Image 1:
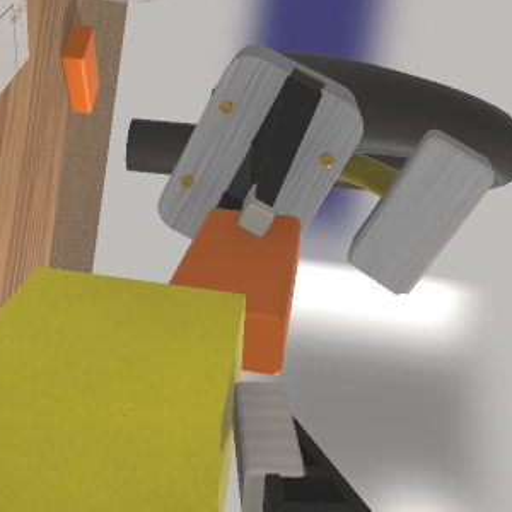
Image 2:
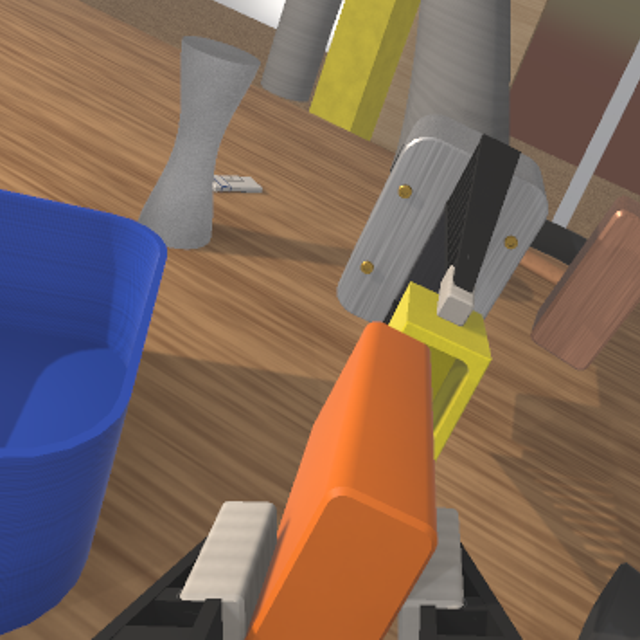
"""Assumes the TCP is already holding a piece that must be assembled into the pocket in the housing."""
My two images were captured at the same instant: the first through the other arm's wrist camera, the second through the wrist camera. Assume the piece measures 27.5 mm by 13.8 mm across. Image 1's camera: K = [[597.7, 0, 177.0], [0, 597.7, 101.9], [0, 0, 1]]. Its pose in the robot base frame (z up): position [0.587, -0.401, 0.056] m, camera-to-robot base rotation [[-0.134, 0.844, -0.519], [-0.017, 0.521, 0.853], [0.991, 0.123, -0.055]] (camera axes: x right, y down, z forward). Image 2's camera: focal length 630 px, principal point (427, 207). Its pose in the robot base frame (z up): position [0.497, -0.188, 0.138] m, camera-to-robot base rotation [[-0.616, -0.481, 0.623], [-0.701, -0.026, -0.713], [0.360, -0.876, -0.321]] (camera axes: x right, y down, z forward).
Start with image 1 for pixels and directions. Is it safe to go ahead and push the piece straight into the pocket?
No. Swing the piece's back end 3° to the left, pivoting on its leading end. Move the piece 14 mm to the left and 11 mm toward the viewer. Then guide it straight in.
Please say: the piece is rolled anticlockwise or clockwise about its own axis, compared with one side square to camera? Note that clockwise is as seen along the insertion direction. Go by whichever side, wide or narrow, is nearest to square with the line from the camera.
clockwise
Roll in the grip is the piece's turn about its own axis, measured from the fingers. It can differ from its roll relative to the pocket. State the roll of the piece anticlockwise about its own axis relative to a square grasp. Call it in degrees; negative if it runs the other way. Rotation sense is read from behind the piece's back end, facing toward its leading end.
-26
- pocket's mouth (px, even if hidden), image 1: (138, 337)
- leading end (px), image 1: (217, 339)
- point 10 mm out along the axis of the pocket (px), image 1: (152, 305)
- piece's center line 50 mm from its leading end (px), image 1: (251, 238)
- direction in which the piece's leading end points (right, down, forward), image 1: [-0.26, 0.21, -0.94]
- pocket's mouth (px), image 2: (416, 404)
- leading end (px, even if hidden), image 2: (371, 391)
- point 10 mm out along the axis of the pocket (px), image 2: (415, 427)
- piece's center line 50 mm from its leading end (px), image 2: (337, 583)
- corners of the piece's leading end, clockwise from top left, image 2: (372, 320), (430, 348), (369, 459), (312, 432)
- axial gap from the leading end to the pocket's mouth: 23 mm
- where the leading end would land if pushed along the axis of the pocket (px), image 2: (380, 341)
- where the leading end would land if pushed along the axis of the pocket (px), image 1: (197, 419)
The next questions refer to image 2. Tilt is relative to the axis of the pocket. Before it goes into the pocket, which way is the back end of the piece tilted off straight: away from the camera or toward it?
The back end is tilted 3° toward the camera.
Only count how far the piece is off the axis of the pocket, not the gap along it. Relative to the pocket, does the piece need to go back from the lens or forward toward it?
Back from the lens, 15 mm.
